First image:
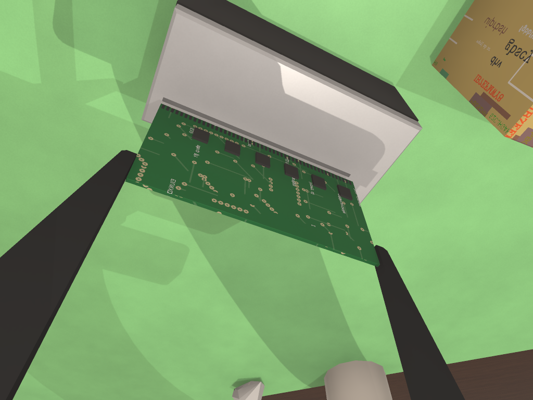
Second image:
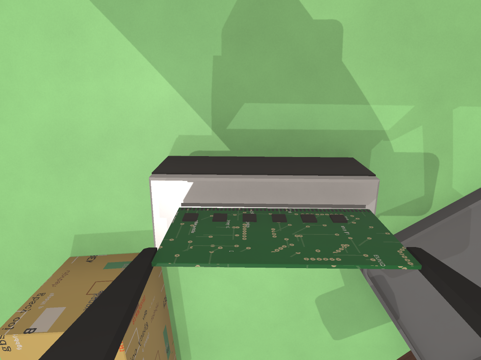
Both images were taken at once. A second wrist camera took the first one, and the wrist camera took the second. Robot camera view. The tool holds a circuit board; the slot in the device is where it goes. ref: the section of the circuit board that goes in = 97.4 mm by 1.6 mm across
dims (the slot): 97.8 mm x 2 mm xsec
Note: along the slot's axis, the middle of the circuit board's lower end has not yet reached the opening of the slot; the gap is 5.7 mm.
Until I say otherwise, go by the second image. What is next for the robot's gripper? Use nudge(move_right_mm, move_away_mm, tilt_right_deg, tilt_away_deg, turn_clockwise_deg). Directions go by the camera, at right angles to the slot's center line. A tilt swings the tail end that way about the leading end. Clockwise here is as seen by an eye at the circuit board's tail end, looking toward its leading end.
nudge(0.0, 0.0, 0, 0, 0)
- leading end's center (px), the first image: (263, 146)
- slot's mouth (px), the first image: (263, 140)
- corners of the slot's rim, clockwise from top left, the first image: (168, 99), (347, 172), (345, 175), (166, 102)
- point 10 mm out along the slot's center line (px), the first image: (264, 151)
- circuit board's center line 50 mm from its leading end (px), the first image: (265, 219)
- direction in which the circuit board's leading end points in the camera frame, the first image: [-0.02, -0.63, 0.78]
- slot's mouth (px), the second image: (273, 205)
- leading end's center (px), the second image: (273, 209)
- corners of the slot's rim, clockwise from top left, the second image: (185, 202), (361, 204), (361, 208), (185, 206)
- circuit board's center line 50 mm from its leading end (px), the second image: (284, 260)
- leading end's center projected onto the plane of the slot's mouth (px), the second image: (273, 205)
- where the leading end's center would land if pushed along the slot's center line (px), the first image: (263, 140)
